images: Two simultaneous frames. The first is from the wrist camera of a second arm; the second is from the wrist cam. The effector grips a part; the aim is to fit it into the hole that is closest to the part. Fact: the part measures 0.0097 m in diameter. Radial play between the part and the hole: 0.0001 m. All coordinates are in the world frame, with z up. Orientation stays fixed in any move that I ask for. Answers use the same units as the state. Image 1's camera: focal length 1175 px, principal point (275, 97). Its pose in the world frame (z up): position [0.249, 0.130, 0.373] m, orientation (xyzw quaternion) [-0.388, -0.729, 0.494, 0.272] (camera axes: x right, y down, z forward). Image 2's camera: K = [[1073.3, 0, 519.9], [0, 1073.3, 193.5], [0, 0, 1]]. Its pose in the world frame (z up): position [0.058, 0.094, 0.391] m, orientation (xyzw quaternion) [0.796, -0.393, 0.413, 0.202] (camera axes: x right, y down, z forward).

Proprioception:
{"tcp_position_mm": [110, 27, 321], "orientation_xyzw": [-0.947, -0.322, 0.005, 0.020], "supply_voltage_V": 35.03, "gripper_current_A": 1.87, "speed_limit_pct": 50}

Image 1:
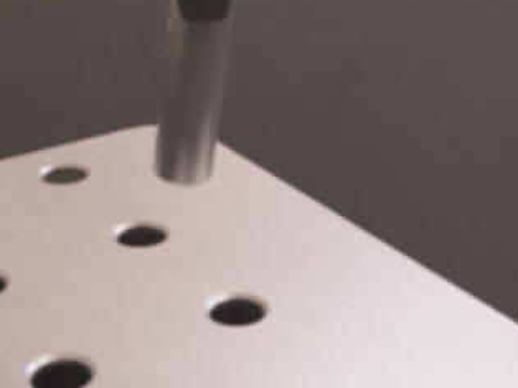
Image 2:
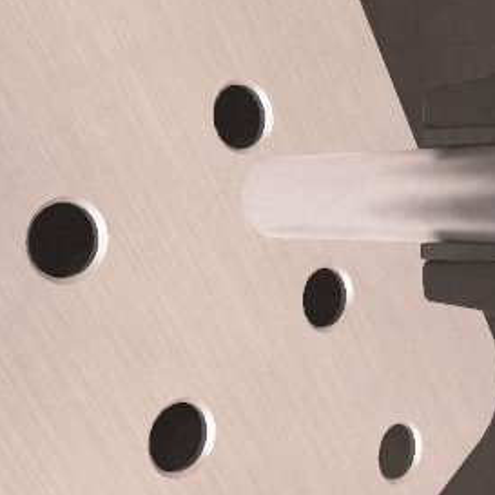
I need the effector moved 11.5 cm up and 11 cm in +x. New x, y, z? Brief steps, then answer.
Now at [110, 27, 321]
Move by [110, 0, 115]
x: 110 + 110 = 220
y: 27 + 0 = 27
z: 321 + 115 = 436
So: [220, 27, 436]

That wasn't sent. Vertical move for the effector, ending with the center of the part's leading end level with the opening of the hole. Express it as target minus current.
[0, 0, -28]
